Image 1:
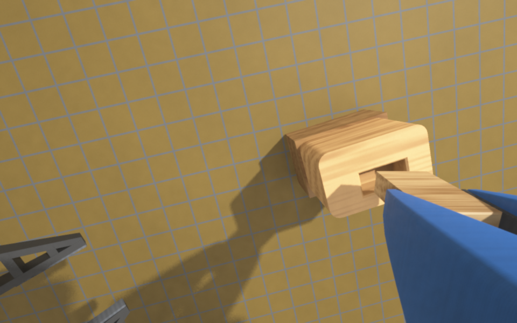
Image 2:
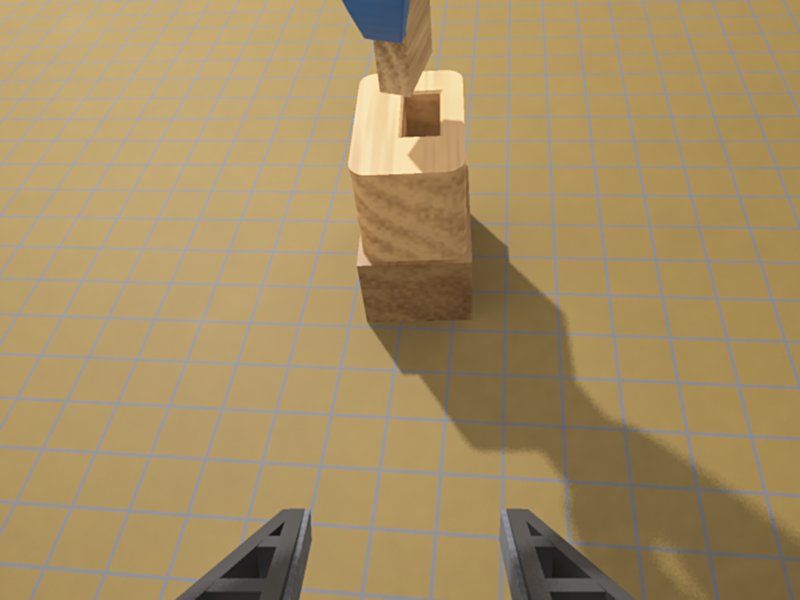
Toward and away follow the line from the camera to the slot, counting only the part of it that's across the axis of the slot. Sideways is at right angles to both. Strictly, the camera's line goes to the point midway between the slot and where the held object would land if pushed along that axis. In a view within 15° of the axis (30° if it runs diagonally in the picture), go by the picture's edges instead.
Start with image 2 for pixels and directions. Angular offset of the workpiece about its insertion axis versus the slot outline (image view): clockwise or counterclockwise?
clockwise

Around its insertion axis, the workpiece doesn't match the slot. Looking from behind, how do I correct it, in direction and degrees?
Counter-clockwise by 16°

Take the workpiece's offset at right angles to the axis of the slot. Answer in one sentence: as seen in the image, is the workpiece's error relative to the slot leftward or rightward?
Its error is leftward.

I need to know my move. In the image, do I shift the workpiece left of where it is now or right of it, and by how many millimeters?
Right of it, 4 mm

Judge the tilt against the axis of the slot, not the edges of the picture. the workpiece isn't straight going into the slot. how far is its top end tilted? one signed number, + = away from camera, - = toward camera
-7°

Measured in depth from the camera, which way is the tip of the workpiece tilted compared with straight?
Away from the camera

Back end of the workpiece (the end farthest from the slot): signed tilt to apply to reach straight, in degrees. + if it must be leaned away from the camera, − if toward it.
7°

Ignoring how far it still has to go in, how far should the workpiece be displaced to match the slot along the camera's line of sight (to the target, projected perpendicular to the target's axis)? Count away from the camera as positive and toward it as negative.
+1 mm

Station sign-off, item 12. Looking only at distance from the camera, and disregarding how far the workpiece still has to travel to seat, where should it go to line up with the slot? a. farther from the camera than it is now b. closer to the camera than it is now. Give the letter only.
a

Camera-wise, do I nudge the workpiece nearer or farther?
farther
